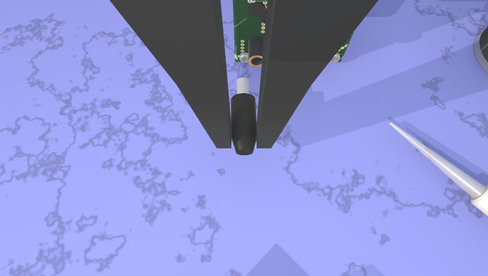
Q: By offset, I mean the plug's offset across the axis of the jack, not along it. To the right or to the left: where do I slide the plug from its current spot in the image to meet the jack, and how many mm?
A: To the right, 7 mm
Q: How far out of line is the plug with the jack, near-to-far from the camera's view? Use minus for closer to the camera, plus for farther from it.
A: -2 mm
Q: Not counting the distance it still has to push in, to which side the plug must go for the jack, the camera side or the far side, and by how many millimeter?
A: To the far side, 2 mm.
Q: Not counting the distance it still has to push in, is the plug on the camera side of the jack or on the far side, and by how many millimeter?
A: On the camera side, 2 mm.
